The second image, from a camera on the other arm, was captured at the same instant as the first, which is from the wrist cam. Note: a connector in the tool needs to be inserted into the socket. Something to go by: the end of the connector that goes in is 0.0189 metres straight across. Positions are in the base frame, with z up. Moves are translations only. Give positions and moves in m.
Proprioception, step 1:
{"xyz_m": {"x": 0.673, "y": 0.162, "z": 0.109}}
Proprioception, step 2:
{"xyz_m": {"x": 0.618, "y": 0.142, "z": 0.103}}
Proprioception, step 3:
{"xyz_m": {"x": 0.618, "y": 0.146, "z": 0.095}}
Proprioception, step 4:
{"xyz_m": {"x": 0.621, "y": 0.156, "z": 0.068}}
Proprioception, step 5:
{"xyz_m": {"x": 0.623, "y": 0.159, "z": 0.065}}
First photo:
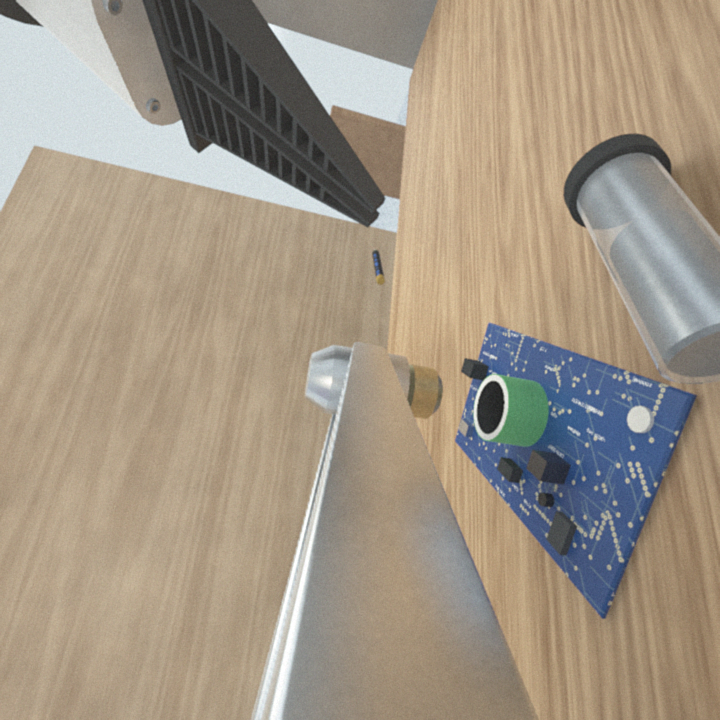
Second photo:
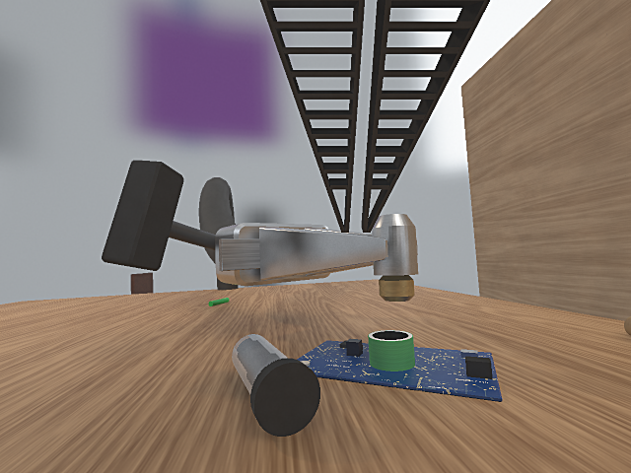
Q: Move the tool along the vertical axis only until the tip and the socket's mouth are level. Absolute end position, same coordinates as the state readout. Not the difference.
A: {"x": 0.623, "y": 0.159, "z": 0.046}
